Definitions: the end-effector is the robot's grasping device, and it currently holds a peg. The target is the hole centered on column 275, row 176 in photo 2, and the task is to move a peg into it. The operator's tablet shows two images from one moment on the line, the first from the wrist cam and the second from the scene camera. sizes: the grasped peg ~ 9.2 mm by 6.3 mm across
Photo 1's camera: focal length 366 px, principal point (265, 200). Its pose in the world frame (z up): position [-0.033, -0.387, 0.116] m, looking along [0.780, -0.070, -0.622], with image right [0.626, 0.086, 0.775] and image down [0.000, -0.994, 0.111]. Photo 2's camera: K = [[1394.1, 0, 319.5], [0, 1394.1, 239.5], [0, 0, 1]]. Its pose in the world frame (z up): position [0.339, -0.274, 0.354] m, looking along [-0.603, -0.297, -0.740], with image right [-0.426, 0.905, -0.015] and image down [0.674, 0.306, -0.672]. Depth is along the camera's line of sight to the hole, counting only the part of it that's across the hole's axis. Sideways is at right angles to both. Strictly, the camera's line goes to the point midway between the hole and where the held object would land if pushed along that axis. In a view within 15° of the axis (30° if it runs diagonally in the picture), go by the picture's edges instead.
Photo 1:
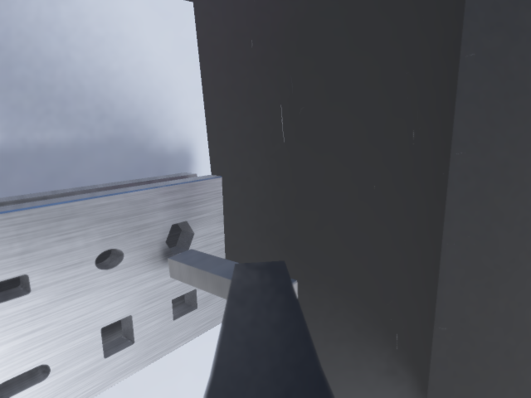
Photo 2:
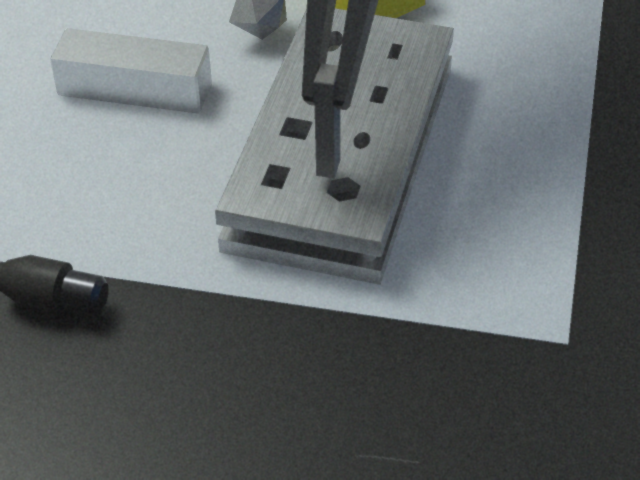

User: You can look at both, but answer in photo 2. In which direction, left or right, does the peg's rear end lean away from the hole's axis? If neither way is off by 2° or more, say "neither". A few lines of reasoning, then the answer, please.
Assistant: Tip at (328, 168)
30 mm back along its center line: (327, 101)
If it were straight, that would be at (327, 101)
The difference has a component of 0.0 px left
At about 3.14 px/mm, that's 0.0 / 3.14 = 0.0 mm
Its rear end leans asin(0.0 / 30) = 0° that way
Answer: neither
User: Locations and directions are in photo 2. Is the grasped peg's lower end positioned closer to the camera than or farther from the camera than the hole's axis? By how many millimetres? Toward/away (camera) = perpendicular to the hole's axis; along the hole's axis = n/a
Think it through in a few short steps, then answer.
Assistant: Photo 2: tip at (328, 168), hole at (275, 176)
Photo 1: tip at (180, 262), hole at (185, 304)
Let g be the gap along the axis, d the offset away from photo 2's camera, and s the offset to the right in photo 2
s ≈ 17.8 mm
In photo 2 it looks 1.8 mm out along the axis: 0.71 g + 0.71 d - 0.02 s = 1.8
In photo 1 it looks -7.1 mm out along the axis: 0.7 g - 0.39 d - 0.6 s = -7.1
Solving: g = 4.4 mm, d = -1.3 mm
Answer: closer, 1.3 mm
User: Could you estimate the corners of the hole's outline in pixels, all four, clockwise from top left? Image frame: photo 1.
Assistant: (171, 299), (196, 288), (197, 308), (173, 320)
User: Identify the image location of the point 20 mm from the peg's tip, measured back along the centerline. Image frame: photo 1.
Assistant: (225, 277)
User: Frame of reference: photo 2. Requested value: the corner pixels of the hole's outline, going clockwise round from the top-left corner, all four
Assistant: (269, 163), (290, 167), (282, 189), (260, 185)
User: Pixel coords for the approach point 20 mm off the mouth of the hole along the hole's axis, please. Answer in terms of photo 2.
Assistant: (273, 133)
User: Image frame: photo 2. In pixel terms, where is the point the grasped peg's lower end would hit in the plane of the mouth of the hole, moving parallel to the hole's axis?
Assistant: (328, 177)
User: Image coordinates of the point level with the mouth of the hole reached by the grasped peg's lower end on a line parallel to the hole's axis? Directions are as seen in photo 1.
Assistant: (171, 259)
